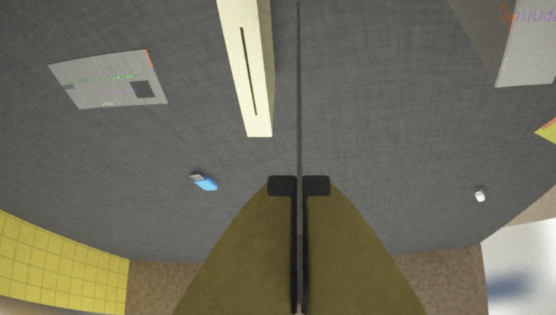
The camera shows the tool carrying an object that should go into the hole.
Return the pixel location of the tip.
(298, 61)
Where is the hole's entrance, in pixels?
(249, 77)
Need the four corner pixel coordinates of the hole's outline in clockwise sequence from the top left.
(239, 29), (243, 29), (257, 114), (254, 114)
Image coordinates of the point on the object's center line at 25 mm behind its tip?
(298, 111)
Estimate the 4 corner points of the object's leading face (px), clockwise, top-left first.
(297, 5), (299, 5), (298, 102), (296, 102)
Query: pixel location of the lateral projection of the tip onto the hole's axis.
(248, 84)
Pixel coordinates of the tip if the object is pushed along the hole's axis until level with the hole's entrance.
(298, 54)
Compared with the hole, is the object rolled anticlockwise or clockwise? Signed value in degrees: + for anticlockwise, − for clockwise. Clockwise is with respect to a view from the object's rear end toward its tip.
0
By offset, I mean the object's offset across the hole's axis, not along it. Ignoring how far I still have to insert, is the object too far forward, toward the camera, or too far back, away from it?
It's too far forward.
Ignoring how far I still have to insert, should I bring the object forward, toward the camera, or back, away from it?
I should bring it back.
